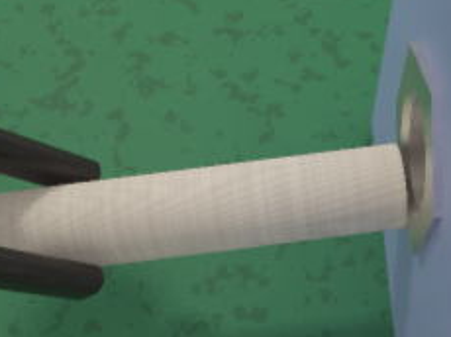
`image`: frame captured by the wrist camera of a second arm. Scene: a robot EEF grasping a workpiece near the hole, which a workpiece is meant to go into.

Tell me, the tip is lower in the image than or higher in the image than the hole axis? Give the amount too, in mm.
Lower, 7.1 mm
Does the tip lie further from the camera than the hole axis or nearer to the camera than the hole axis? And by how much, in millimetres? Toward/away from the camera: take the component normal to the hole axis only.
Further, 13.9 mm
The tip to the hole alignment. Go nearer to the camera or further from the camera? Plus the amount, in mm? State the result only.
Nearer, 13.9 mm
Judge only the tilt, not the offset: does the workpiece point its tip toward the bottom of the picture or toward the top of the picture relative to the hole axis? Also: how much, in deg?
Up, 3.9°
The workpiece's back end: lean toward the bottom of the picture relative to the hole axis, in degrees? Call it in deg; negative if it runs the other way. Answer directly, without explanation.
3.9
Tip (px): (398, 185)
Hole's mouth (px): (412, 153)
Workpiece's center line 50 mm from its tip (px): (186, 212)
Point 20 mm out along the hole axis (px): (317, 158)
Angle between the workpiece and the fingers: 55.3°
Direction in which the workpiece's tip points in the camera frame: [0.99, -0.13, 0.02]
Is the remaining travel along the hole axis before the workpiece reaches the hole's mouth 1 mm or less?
Yes
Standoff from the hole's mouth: 0.8 mm
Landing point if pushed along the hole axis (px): (402, 185)
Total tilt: 3.9°
